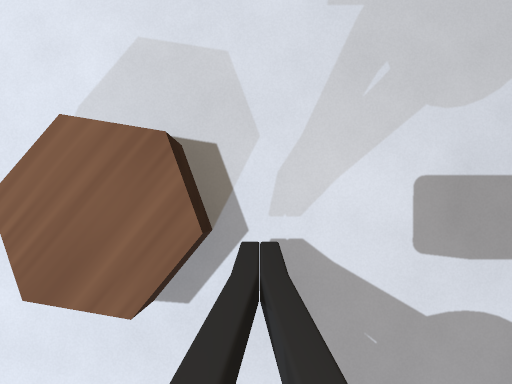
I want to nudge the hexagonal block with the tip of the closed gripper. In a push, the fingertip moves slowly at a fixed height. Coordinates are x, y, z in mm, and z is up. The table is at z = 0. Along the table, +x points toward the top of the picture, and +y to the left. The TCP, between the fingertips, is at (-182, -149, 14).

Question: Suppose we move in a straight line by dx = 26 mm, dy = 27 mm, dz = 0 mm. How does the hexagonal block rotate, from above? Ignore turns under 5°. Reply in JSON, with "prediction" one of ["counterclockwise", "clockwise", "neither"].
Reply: {"prediction": "counterclockwise"}
